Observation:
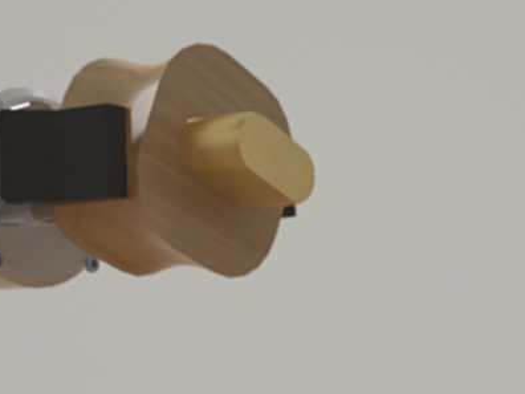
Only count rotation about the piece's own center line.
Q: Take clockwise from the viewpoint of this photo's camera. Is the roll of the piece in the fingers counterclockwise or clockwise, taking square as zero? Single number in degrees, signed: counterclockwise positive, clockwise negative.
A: -20
